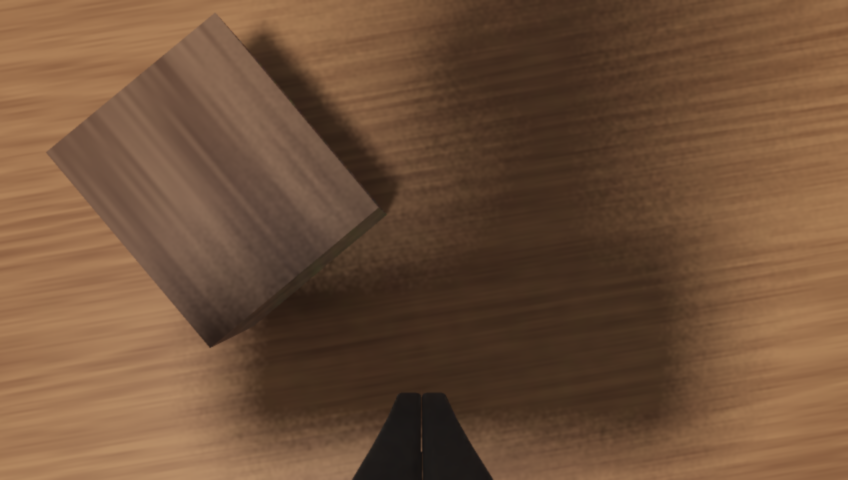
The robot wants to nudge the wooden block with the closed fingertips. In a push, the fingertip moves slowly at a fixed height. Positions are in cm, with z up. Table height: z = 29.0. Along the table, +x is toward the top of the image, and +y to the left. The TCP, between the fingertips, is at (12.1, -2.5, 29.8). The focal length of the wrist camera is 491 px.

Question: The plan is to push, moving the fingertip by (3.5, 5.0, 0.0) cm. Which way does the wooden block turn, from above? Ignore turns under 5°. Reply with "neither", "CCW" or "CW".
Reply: CW
